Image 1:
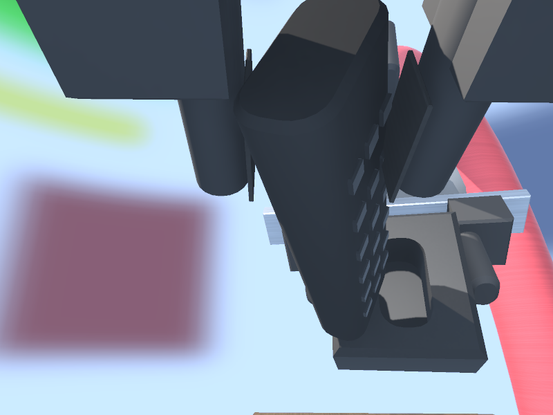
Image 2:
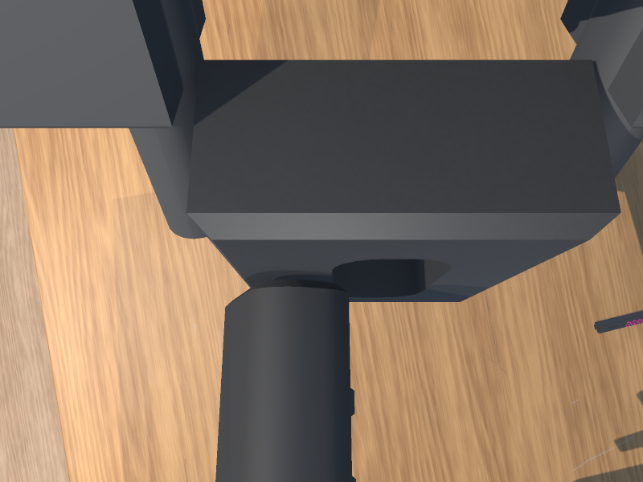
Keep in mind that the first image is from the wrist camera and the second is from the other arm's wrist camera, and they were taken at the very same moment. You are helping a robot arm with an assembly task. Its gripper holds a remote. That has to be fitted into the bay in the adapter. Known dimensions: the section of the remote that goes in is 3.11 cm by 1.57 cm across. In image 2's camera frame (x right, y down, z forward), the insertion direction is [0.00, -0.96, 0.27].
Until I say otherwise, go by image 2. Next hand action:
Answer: Twist the remote 22° counterclockwise, as seen from its rear end. Move the remote 16.8 mm right and 5.2 mm towards the camera. Then slide it straight in.
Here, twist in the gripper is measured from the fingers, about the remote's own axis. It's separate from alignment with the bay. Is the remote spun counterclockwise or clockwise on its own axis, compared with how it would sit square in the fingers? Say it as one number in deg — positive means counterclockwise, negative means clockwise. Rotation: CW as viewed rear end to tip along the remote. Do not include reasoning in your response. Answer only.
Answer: -25
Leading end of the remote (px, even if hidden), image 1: (353, 295)
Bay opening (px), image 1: (403, 279)
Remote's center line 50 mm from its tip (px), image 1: (339, 215)
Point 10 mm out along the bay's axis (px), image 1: (404, 266)
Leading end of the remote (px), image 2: (281, 295)
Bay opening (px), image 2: (382, 282)
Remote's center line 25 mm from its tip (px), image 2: (277, 453)
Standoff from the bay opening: 1.2 mm
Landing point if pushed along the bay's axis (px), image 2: (281, 288)
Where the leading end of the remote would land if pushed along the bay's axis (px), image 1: (353, 296)
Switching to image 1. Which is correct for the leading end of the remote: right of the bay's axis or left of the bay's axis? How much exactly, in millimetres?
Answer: Left, 16.4 mm
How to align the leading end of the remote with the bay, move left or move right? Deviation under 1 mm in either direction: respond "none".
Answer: Right
